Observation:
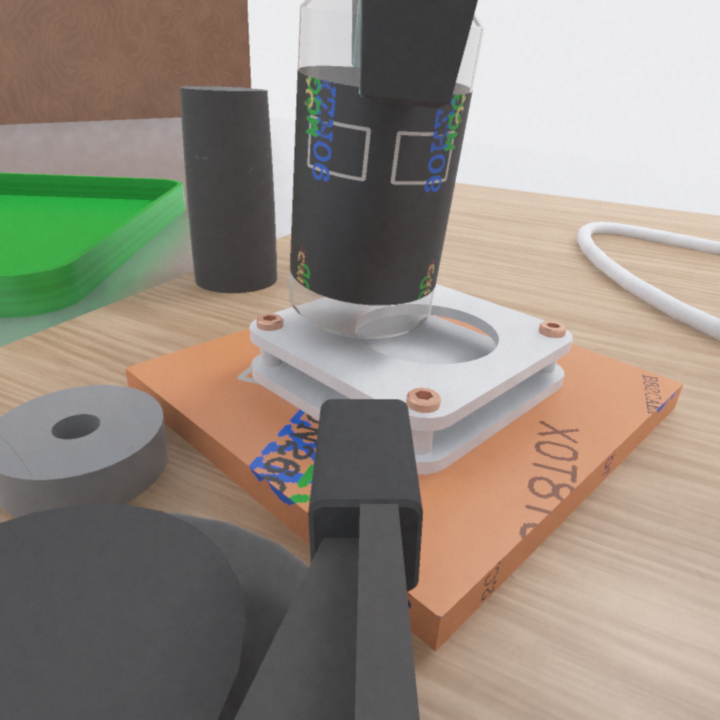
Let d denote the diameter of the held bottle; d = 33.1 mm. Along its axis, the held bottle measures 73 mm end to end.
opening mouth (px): [426, 330]
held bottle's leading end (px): [359, 307]
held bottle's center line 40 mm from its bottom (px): [380, 126]
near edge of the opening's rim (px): [428, 363]
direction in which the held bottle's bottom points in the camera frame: [-0.10, 0.84, 0.54]
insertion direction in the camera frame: [-0.04, 0.89, 0.46]
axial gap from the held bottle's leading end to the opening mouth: 5.5 mm
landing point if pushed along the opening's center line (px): [358, 328]

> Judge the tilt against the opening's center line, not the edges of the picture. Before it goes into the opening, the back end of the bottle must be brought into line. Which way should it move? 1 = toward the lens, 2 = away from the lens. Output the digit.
2

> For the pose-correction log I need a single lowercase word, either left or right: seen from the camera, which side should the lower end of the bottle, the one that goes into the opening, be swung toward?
right

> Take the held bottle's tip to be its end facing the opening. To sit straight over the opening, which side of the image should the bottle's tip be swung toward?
Right

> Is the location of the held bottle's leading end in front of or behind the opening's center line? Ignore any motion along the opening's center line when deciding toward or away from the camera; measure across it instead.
in front

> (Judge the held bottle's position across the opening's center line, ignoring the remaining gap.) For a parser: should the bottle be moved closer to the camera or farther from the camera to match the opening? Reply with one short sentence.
It should be moved farther from the camera.
